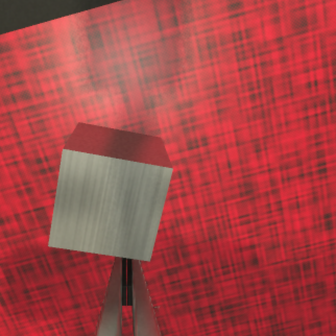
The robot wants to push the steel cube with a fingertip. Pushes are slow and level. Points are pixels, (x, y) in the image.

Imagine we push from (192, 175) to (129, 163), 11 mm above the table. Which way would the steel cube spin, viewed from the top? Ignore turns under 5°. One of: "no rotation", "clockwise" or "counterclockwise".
counterclockwise
